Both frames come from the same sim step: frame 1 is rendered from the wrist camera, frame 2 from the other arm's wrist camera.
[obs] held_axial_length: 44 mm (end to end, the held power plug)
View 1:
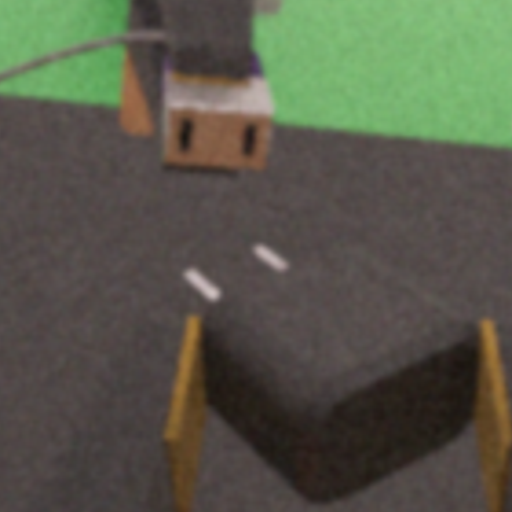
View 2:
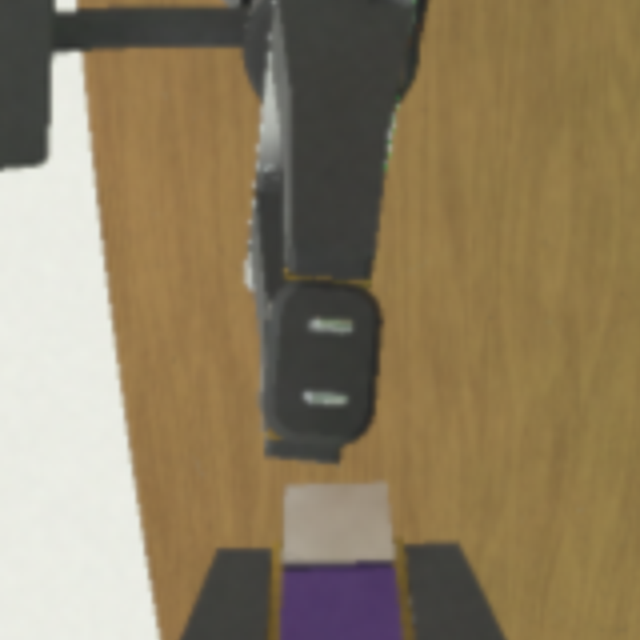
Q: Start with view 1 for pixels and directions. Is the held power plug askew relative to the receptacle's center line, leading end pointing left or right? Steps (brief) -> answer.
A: Leading end at (223, 276)
30 mm back along its center line: (338, 369)
If it were straight, that would be at (238, 398)
The difference has a component of 103.8 px right
At about 7.4 px/mm, that's 103.8 / 7.4 = 14.0 mm
Its tail end leans asin(14.0 / 30) = 28° that way, so its leading end points left
=> Left
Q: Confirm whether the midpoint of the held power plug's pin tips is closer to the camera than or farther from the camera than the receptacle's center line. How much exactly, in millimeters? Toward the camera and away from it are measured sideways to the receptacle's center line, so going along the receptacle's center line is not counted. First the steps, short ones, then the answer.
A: View 1: leading end at (223, 276), receptacle at (217, 138)
View 2: leading end at (331, 361), receptacle at (338, 547)
Let g be the gap along the axis, d the offset away from view 1's camera, and s the offset to the right in view 1
s ≈ -2.0 mm
In view 1 it looks 21.4 mm out along the axis: 0.44 g + 0.9 d + 0.01 s = 21.4
In view 2 it looks 31.5 mm out along the axis: 0.6 g - 0.17 d - 0.79 s = 31.5
Solving: g = 49.7 mm, d = -0.5 mm
=> 0.5 mm closer
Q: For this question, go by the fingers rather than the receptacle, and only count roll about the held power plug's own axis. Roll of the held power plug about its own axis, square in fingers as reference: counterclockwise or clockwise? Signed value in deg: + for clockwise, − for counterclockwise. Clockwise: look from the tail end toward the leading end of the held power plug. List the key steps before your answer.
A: Across its leading end, its midline runs from (183, 290) to (261, 262)
Square in the fingers, that would run from (183, 290) to (261, 262)
So it's rolled about 0°
=> 0
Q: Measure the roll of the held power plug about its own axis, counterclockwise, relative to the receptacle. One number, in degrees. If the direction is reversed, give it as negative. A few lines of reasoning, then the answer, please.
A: Across its leading end, its midline runs from (183, 290) to (261, 262)
Matched to the receptacle, that would run from (183, 284) to (260, 268)
So it's rolled about 8° counterclockwise
=> 8
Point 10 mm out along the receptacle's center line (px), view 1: (220, 161)
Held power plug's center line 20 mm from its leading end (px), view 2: (322, 362)
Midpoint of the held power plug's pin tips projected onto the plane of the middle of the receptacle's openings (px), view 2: (336, 535)
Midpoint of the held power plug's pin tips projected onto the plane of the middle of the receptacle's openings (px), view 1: (207, 136)
